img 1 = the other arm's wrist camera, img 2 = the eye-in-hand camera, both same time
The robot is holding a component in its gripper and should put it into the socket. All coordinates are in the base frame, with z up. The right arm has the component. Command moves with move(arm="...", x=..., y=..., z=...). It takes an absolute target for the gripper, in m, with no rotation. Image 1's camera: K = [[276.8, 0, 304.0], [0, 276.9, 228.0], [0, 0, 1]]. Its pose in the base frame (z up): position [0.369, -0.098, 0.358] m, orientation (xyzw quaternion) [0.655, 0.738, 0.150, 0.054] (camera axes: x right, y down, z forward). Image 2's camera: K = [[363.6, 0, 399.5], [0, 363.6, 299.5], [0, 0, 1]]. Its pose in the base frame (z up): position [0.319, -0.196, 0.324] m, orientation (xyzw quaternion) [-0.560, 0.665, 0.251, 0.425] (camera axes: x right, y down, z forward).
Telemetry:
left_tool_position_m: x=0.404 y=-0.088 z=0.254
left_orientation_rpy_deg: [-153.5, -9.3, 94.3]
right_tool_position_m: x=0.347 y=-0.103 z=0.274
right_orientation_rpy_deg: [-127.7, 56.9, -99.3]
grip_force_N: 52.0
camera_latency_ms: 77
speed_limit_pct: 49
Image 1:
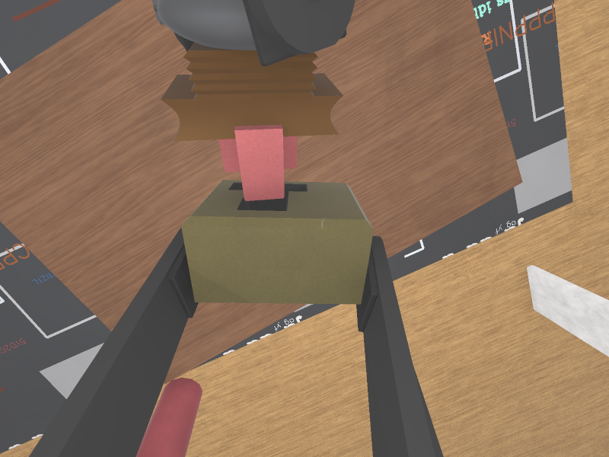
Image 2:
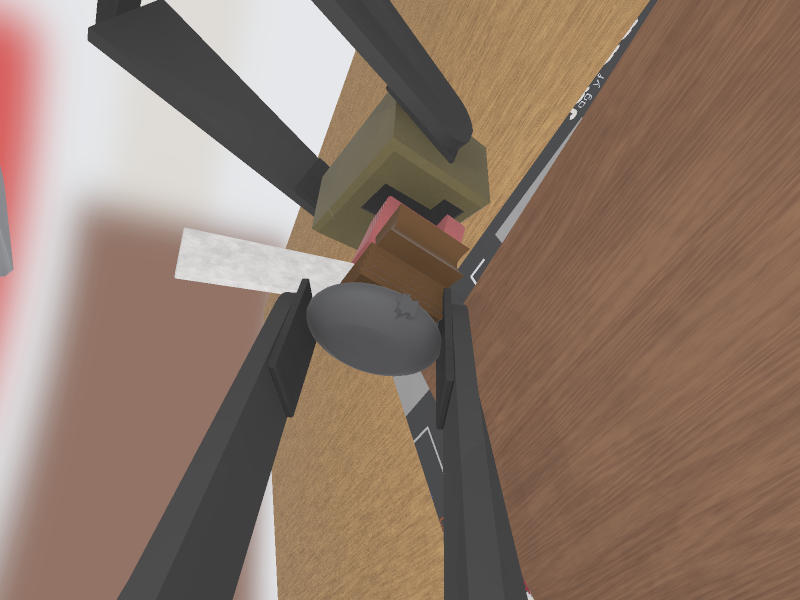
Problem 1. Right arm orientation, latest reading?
[-127.7, 56.9, -99.3]

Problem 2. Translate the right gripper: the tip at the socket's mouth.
move(arm="right", x=0.352, y=-0.101, z=0.276)
